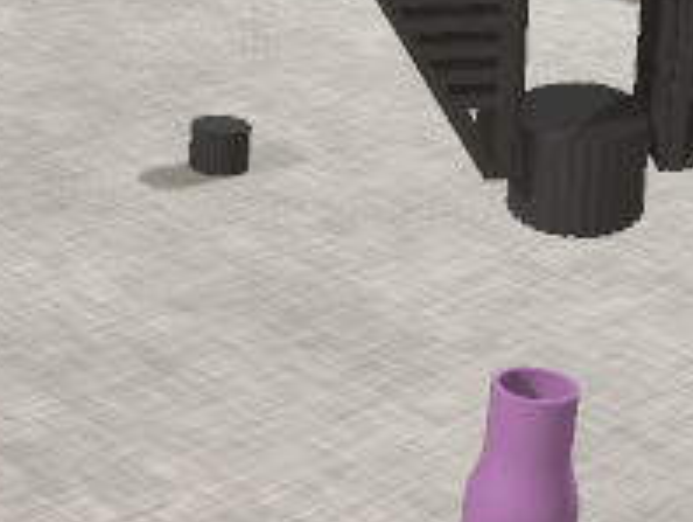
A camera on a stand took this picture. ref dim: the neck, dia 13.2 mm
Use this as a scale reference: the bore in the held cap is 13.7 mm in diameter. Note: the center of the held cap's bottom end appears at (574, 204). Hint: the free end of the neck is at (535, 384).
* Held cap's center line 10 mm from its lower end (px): (578, 140)
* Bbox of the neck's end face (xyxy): [491, 366, 579, 403]
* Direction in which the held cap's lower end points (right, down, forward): [-0.02, 0.90, 0.43]
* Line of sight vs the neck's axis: 66°
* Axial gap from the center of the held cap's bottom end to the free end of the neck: 32.2 mm
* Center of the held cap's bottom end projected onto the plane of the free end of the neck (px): (548, 417)
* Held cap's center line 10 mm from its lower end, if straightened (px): (583, 136)
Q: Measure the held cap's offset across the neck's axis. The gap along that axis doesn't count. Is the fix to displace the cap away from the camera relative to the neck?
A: Yes
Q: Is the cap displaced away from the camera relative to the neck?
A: No
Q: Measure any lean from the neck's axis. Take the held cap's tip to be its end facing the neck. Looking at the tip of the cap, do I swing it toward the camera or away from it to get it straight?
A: Toward
